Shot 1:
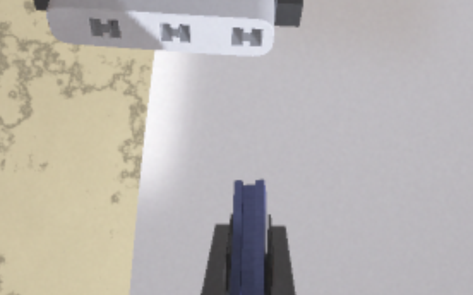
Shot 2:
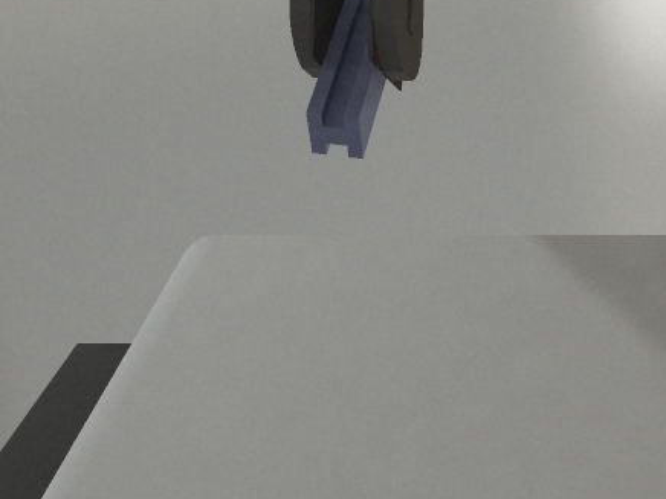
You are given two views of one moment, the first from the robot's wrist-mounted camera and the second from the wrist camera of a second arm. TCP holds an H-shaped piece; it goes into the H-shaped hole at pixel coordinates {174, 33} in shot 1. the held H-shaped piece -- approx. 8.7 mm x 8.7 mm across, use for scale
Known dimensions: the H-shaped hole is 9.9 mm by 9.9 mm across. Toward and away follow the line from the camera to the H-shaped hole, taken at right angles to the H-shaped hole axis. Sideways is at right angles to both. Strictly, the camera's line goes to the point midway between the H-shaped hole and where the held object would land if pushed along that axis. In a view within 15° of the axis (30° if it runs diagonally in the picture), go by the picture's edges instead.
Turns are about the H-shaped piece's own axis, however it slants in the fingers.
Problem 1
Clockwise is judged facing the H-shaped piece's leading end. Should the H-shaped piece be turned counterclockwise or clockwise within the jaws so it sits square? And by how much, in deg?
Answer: counterclockwise, 7°

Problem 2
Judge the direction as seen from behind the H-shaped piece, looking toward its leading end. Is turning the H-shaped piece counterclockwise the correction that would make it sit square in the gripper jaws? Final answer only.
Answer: no

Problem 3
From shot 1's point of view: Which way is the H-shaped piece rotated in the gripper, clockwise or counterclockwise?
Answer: counterclockwise

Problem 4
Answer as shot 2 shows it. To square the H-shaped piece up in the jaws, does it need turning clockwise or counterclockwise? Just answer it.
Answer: counterclockwise
